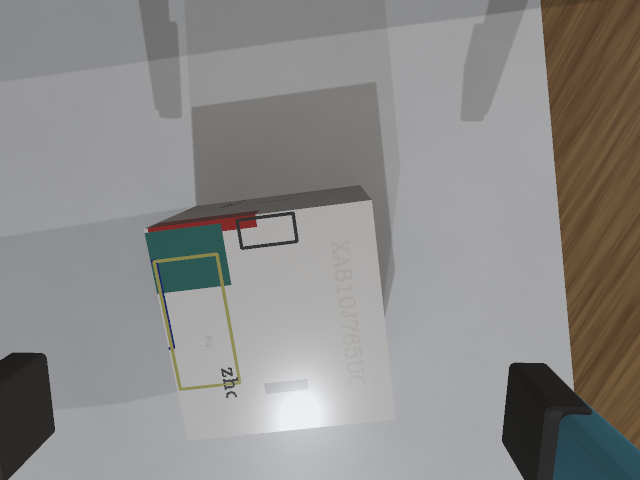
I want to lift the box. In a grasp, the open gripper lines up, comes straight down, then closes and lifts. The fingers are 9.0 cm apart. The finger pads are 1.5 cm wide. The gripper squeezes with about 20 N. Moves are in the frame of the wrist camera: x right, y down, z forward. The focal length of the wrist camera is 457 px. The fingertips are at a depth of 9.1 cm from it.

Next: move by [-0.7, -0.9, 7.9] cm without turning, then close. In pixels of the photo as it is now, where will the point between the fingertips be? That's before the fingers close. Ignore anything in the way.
[278, 300]

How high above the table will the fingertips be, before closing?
1.5 cm

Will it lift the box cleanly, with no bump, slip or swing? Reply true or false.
true

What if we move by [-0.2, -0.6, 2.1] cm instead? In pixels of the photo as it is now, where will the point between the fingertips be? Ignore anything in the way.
[278, 342]

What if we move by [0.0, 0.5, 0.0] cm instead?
[276, 426]

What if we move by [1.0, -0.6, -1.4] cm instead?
[326, 392]

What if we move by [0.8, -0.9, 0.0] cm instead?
[314, 353]
